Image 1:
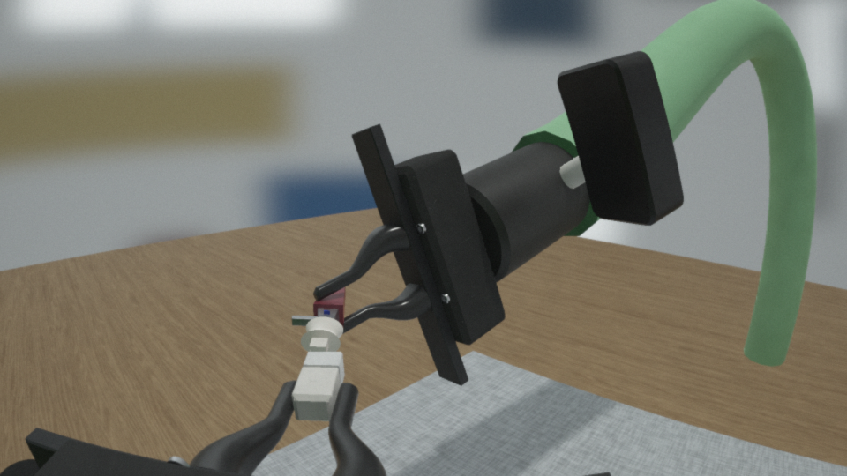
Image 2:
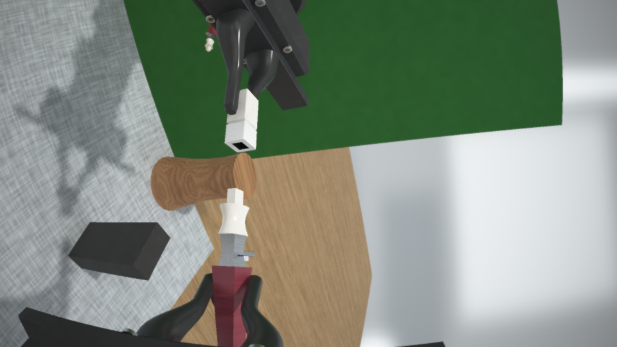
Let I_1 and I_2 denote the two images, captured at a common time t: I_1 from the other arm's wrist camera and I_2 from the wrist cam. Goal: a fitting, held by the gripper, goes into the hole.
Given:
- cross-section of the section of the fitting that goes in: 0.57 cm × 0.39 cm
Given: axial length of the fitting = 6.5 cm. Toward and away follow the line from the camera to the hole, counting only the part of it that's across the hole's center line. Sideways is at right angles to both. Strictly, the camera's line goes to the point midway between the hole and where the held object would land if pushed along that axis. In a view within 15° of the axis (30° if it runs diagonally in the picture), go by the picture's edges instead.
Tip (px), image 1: [317, 351]
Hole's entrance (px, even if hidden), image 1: [326, 364]
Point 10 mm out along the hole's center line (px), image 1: [330, 348]
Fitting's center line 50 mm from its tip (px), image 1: [333, 299]
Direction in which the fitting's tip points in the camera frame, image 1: [0.06, 0.23, -0.97]
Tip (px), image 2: [235, 190]
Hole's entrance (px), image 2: [240, 146]
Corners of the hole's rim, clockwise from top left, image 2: [232, 143], [241, 142], [248, 148], [239, 149]
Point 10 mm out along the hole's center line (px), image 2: [239, 169]
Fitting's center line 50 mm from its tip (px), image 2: [231, 317]
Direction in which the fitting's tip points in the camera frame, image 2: [0.00, -0.96, 0.30]
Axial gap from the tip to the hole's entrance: 16 mm
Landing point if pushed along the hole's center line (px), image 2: [237, 153]
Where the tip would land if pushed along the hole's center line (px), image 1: [309, 376]
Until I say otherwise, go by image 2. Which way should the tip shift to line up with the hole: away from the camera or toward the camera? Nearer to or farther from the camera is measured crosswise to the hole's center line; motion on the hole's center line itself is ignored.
Toward
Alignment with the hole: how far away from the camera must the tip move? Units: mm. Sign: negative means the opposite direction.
-7
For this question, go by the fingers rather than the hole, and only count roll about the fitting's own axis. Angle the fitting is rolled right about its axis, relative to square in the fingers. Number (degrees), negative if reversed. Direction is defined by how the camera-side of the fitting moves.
-21
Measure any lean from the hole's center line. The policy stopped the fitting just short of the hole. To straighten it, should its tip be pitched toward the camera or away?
Its tip should be pitched away from the camera.
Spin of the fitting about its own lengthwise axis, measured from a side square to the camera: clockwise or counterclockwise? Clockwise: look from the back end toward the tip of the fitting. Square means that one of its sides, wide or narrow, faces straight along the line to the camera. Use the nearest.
Counterclockwise
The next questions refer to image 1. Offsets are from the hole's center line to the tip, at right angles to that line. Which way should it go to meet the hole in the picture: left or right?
Right
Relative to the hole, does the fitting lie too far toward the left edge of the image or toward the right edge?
It lies too far toward the left edge.
